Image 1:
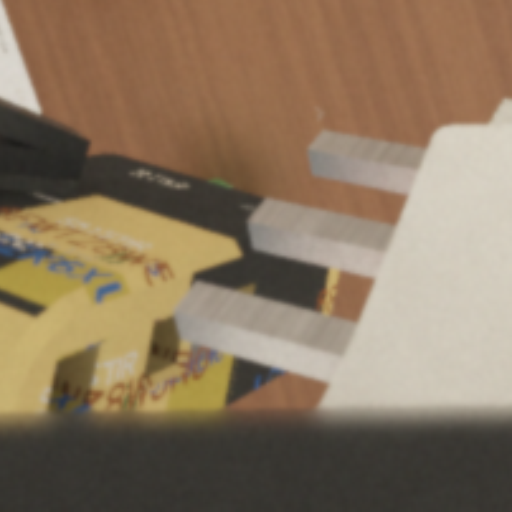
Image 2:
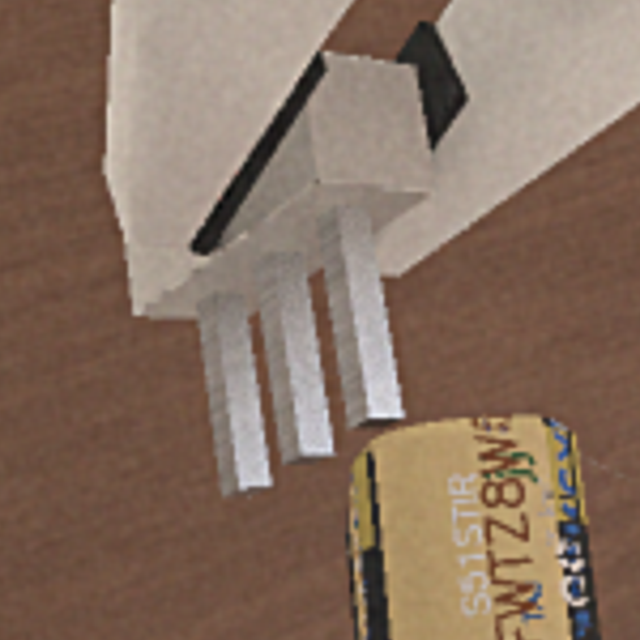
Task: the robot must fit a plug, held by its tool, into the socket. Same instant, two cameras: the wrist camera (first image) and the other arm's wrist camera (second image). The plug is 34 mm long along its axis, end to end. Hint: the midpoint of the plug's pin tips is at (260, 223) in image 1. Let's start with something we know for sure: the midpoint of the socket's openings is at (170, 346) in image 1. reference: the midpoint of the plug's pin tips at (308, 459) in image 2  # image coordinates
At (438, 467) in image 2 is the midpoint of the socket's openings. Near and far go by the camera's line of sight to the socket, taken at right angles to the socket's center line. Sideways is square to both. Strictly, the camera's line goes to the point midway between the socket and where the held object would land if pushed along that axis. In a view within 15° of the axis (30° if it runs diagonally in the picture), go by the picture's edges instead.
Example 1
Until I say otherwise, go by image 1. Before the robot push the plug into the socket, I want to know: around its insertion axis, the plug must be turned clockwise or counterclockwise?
Clockwise
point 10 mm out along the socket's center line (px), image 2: (427, 364)
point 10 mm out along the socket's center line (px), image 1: (254, 379)
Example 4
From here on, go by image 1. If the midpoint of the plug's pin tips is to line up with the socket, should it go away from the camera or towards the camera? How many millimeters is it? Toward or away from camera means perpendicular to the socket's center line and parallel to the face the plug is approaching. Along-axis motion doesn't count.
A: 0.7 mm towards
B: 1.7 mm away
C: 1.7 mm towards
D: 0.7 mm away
C
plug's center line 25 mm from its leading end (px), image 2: (272, 217)
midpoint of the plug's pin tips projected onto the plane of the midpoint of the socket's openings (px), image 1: (233, 214)
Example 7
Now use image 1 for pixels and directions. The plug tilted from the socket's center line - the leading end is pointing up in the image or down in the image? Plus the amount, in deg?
down, 4°
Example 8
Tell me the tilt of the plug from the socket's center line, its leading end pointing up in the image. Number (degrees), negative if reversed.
-4
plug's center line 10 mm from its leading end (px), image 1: (344, 242)
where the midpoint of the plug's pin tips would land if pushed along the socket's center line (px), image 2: (311, 493)
